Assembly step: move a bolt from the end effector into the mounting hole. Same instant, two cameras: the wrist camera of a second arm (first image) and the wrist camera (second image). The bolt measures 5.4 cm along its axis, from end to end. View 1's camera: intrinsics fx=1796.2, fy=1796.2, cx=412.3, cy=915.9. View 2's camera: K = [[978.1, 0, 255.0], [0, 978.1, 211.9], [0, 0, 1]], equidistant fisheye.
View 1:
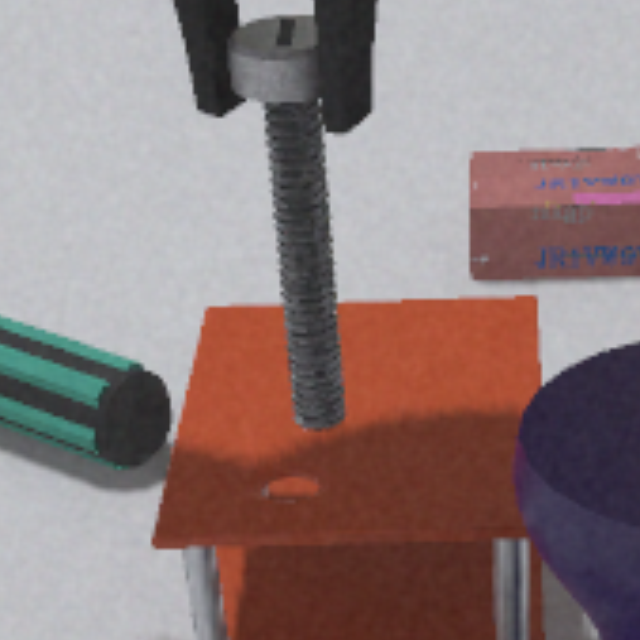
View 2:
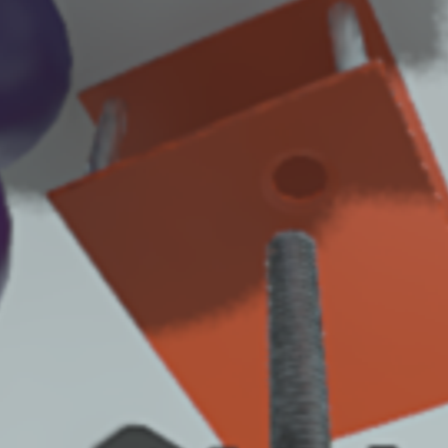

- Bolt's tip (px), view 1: (320, 418)
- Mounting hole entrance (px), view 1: (289, 481)
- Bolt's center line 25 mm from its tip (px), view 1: (305, 255)
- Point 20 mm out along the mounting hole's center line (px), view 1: (275, 355)
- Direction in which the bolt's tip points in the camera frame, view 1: [0.05, 0.72, 0.69]
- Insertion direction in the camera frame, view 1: [0.05, 0.72, 0.70]
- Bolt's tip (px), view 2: (291, 249)
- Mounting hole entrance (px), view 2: (300, 182)
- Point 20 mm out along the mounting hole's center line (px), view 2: (305, 262)
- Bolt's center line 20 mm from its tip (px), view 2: (295, 336)
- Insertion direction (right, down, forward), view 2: [0.00, -0.58, 0.81]
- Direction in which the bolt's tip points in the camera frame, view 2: [0.00, -0.58, 0.81]
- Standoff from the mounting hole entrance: 6.3 mm
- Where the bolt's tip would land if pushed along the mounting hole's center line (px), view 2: (290, 225)
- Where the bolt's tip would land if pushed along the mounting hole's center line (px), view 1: (323, 456)
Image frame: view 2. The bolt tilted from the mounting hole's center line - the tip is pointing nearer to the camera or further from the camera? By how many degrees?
0°
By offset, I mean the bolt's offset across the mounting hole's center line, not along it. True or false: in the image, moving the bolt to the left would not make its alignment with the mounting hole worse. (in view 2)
False
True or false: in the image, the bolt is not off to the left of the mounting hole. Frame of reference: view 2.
False
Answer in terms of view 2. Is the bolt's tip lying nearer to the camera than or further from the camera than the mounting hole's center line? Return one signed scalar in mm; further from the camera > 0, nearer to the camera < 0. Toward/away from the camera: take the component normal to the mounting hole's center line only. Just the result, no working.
8.1
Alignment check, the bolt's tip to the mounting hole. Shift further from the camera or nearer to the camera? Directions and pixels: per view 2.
Nearer
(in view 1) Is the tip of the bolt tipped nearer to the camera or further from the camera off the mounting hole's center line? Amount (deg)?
0°
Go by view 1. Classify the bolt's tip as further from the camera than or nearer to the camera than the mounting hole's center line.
Further
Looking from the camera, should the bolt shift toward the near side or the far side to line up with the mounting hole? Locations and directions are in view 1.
Near side
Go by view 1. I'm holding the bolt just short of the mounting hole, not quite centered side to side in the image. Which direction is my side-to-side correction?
Leftward.
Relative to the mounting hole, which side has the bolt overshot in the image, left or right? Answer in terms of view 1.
Right
